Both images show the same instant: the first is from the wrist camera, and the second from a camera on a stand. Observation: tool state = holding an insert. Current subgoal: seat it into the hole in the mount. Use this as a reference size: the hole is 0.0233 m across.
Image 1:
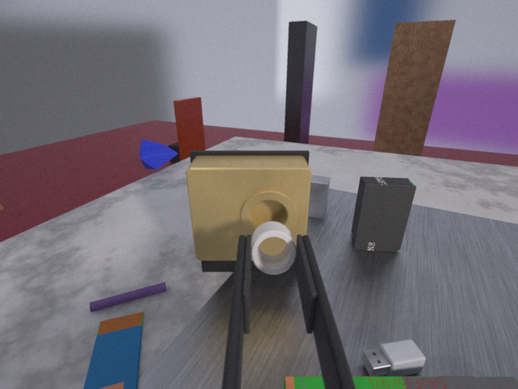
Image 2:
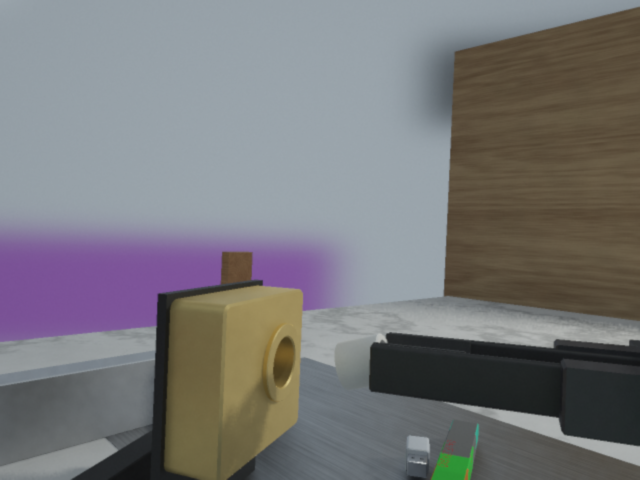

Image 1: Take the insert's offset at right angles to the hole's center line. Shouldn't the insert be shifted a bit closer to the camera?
No
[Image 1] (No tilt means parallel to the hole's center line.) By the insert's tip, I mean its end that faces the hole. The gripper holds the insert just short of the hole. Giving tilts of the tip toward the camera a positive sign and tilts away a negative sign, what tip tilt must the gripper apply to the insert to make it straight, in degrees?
+18°
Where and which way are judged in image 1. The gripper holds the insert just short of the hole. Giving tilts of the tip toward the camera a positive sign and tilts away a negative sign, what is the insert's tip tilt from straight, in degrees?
-18°
